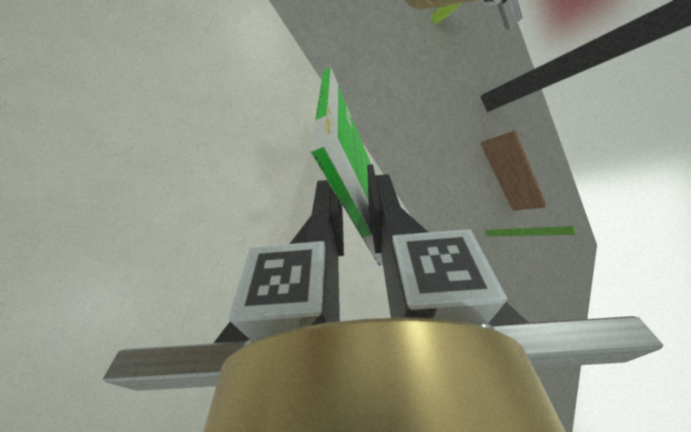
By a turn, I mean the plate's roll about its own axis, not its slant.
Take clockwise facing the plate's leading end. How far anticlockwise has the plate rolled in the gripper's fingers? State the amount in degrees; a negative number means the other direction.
-18
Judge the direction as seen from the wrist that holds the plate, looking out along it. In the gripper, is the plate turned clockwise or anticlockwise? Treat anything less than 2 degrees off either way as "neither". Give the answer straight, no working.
anticlockwise
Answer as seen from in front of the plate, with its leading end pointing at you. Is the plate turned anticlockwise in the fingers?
no
